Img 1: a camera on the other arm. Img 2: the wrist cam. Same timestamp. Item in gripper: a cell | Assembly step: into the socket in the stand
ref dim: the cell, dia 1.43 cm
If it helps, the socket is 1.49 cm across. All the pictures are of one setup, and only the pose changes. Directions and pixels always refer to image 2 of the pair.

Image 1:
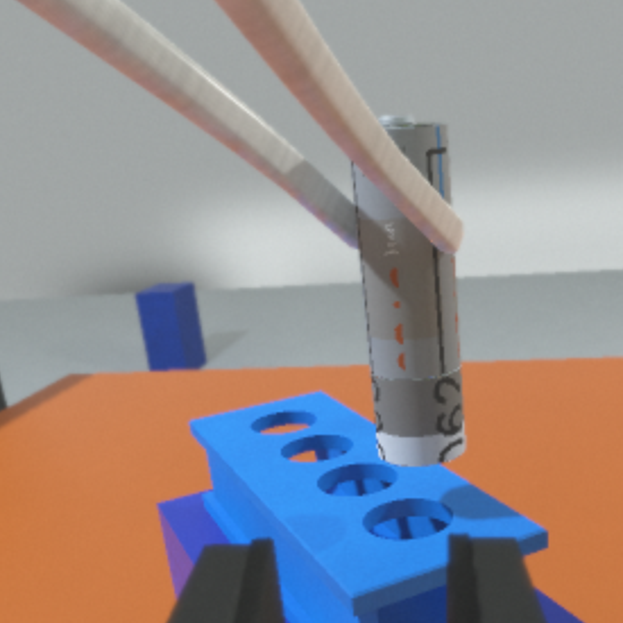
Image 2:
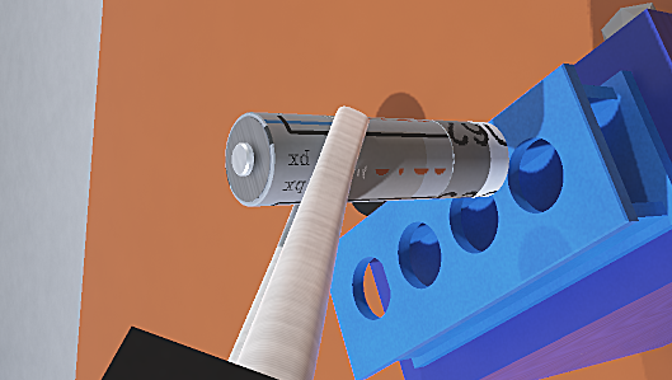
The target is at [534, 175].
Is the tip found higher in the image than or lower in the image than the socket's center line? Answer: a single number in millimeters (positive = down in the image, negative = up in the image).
-3
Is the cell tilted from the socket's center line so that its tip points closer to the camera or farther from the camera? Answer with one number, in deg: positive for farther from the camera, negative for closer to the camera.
0.0
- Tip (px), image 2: [483, 159]
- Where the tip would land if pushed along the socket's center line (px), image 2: [518, 159]

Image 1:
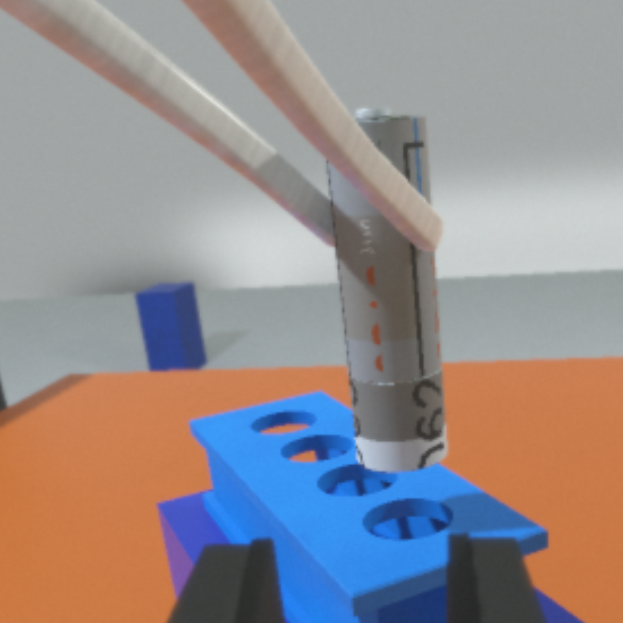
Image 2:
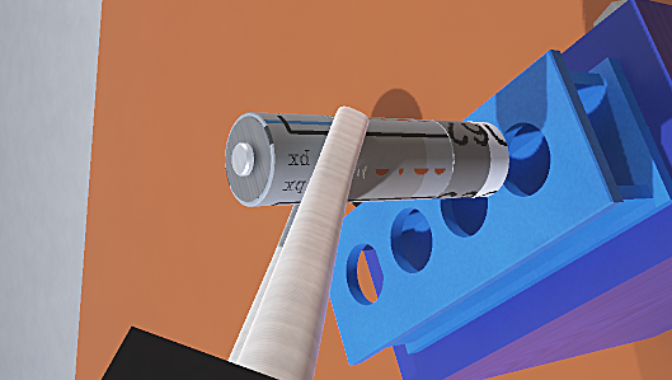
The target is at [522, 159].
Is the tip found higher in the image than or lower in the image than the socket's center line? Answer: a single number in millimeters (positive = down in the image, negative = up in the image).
0
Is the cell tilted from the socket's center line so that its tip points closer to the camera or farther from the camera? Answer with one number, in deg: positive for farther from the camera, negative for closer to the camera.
0.0
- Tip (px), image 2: [483, 159]
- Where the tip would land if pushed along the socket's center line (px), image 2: [522, 159]

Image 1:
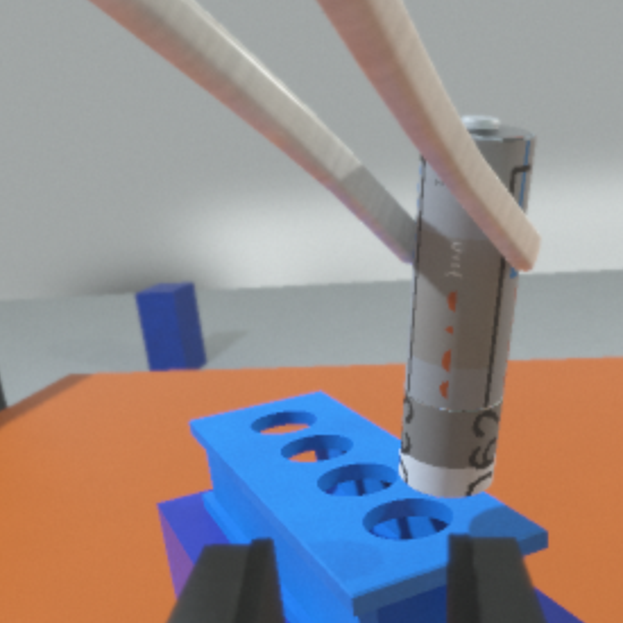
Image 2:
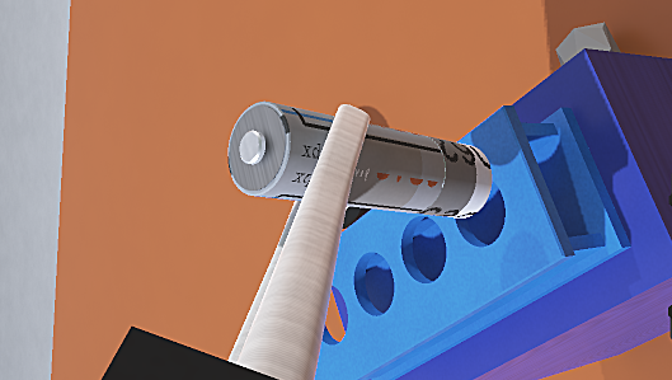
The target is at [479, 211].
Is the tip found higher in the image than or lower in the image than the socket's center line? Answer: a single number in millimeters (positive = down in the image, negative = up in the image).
-6
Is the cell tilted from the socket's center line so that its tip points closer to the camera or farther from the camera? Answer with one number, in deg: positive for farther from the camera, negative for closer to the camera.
7.4
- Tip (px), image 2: [463, 181]
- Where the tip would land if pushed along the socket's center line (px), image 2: [497, 179]

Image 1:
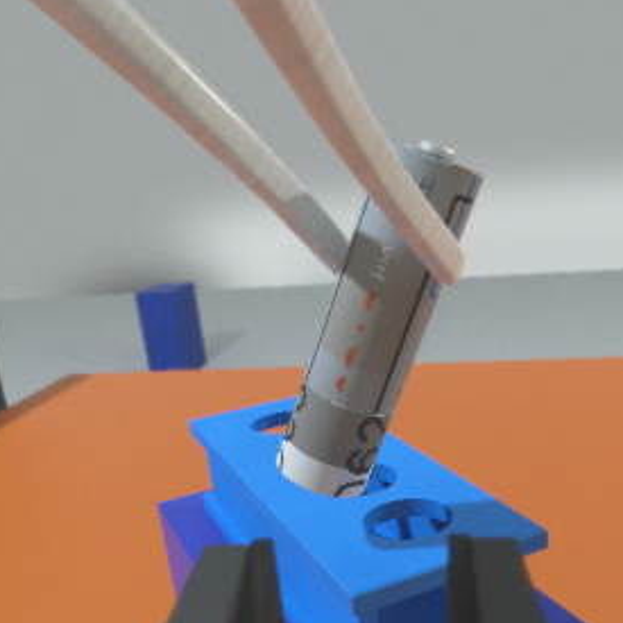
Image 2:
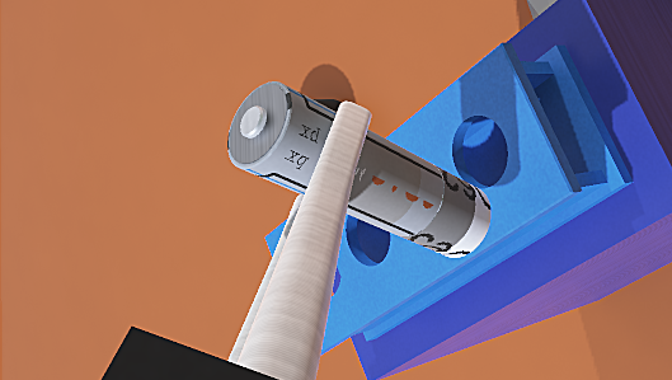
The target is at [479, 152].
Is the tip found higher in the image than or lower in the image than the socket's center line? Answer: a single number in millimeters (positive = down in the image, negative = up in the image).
13
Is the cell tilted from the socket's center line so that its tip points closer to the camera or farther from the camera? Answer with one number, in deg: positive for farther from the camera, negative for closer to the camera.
3.7
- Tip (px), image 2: [462, 222]
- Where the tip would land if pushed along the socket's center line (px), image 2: [496, 215]

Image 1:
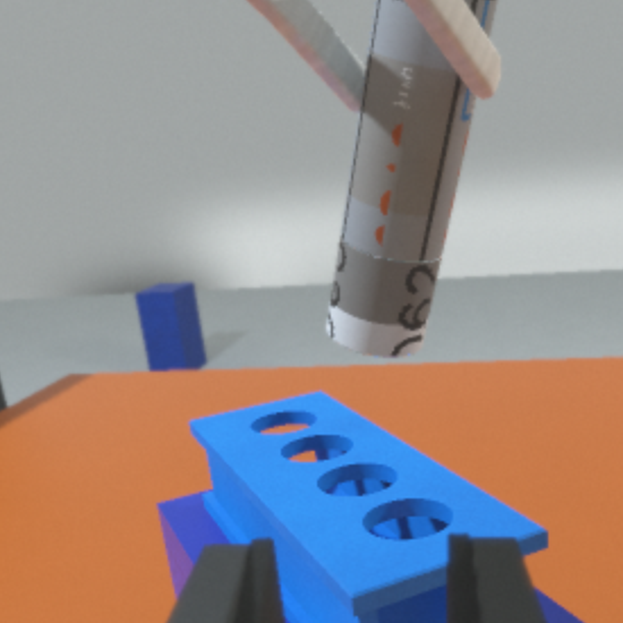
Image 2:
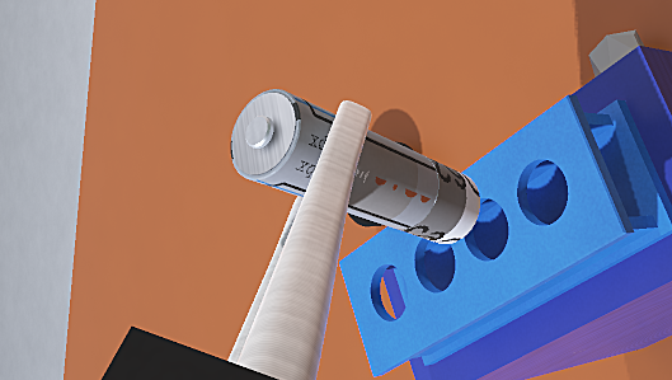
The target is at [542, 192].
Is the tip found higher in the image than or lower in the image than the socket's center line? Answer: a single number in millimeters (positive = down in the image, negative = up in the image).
3
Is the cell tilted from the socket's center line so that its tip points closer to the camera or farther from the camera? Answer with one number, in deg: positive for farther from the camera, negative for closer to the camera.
11.1
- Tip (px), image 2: [450, 208]
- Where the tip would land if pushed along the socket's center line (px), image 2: [551, 204]
